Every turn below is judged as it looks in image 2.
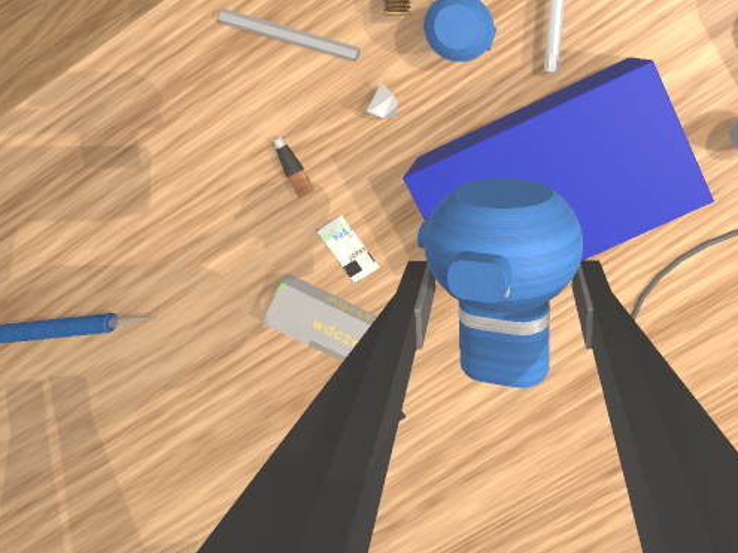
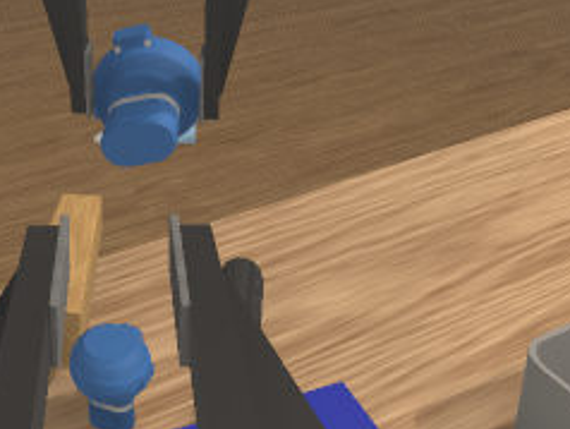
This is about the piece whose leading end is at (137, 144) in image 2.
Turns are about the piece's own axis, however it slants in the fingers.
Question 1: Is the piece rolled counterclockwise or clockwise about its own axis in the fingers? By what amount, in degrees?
15 degrees counterclockwise
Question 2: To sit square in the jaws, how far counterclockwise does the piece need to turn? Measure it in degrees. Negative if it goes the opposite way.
-15
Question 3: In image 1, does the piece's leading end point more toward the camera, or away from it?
away
